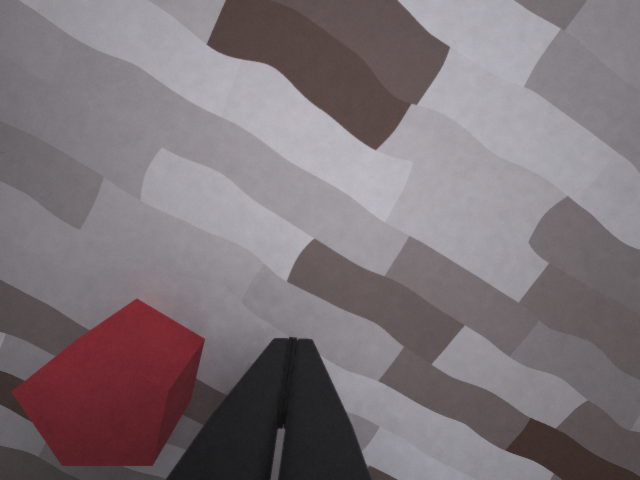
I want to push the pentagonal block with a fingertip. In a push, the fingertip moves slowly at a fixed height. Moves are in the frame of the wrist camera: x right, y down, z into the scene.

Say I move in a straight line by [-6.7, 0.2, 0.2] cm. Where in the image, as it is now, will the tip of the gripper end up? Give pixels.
[109, 347]

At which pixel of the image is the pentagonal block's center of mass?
[124, 381]

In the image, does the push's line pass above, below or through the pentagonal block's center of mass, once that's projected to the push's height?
Above it

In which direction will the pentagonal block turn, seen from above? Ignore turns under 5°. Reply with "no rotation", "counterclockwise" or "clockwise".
counterclockwise
